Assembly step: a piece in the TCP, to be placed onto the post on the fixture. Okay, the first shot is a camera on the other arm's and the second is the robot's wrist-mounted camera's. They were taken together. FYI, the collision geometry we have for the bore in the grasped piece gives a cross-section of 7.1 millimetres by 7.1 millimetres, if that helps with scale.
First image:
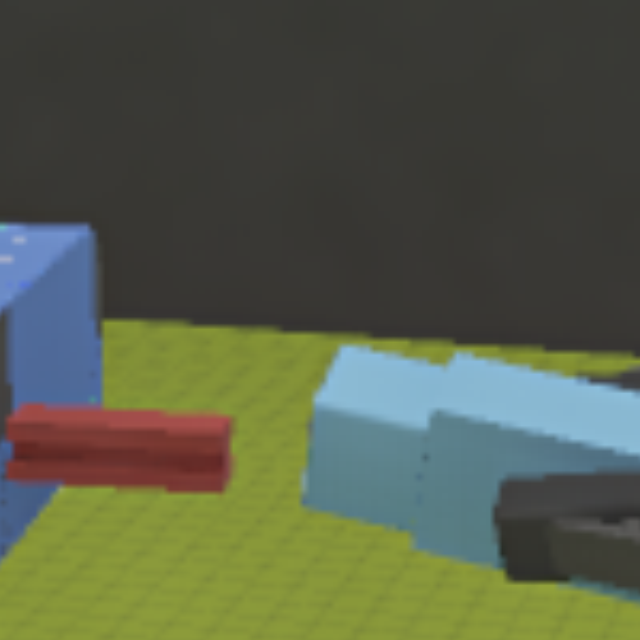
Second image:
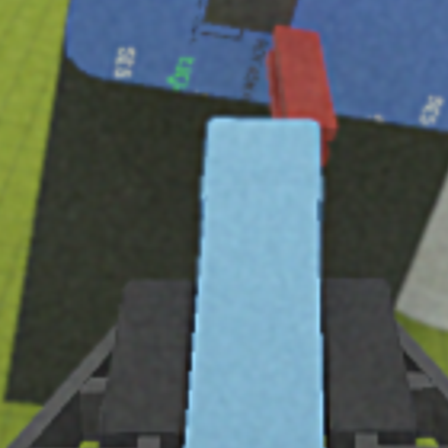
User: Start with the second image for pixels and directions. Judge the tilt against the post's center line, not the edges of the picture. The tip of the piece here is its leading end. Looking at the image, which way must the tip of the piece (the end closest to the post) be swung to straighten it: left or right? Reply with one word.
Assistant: left
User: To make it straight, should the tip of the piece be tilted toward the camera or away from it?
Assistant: The tip should be tilted 8.0° away from the camera.
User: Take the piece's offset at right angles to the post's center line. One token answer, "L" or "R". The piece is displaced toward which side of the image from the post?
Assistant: L
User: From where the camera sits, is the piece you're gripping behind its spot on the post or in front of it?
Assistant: In front
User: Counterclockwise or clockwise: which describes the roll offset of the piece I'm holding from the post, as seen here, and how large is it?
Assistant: Counterclockwise, 13.0°.
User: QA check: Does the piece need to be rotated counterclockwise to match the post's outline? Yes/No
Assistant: No
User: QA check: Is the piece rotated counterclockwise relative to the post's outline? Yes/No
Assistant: Yes
